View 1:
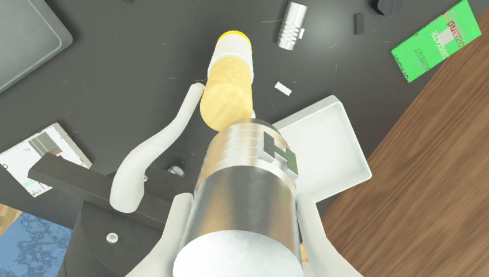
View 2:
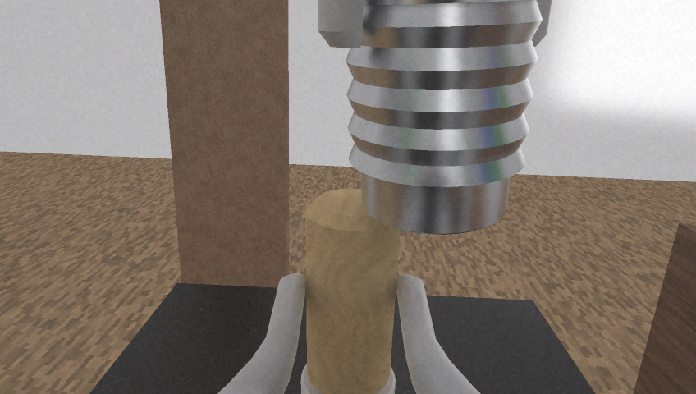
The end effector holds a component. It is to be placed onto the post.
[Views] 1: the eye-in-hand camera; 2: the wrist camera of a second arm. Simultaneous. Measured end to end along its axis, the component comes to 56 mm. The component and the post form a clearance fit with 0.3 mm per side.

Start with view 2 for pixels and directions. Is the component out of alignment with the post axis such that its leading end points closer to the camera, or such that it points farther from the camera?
Farther
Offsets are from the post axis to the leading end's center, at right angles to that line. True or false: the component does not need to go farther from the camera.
False
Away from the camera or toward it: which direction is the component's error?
Toward the camera.
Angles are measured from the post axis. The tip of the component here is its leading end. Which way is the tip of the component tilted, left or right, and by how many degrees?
Right, 3 degrees
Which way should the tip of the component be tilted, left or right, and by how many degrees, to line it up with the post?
Left, 3 degrees
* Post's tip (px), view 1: (226, 111)
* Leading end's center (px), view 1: (250, 149)
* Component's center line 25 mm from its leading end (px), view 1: (246, 191)
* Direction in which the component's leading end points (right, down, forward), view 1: [0.06, -0.46, 0.89]
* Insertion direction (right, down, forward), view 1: [0.00, -0.46, 0.89]
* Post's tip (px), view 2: (353, 201)
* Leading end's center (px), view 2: (432, 202)
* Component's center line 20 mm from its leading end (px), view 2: (437, 88)
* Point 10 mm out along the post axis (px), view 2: (355, 151)
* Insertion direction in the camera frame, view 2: [-0.02, 0.93, 0.36]
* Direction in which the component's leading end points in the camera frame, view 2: [0.03, 0.92, 0.39]
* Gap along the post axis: 3.2 mm
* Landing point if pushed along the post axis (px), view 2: (430, 219)
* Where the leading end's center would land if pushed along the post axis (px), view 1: (250, 145)
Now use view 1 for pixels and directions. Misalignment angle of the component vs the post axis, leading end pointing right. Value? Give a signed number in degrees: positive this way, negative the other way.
4
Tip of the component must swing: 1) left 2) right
1
